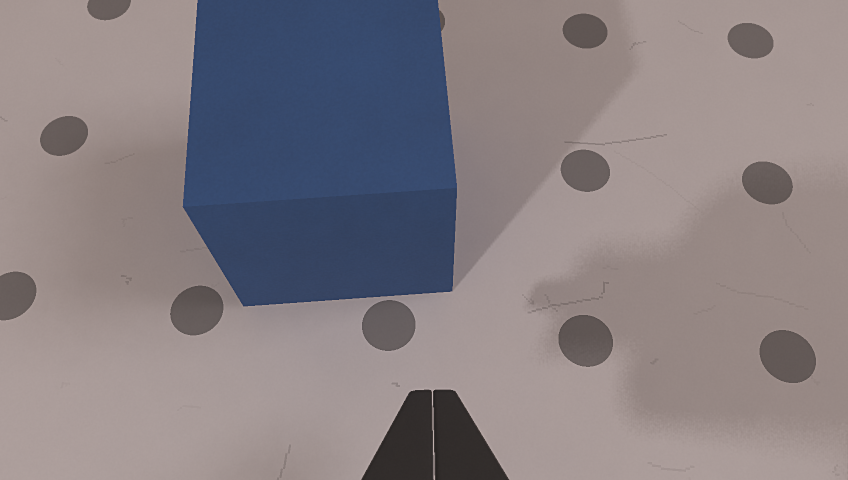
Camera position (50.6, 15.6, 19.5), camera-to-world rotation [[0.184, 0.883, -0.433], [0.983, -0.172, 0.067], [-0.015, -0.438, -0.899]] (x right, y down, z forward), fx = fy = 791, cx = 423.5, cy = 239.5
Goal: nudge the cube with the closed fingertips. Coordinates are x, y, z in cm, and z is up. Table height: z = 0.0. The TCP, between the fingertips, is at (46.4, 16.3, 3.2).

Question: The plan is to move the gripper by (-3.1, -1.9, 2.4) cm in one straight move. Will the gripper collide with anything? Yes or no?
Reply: No

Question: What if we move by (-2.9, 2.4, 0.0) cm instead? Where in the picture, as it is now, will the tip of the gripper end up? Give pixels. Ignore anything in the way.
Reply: (513, 253)

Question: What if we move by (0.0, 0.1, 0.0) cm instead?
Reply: (435, 396)

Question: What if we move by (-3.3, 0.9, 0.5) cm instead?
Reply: (443, 240)

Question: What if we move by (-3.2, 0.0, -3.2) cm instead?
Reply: (410, 310)

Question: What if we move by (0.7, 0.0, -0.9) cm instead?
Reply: (438, 439)

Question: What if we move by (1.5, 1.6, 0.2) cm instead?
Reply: (527, 452)
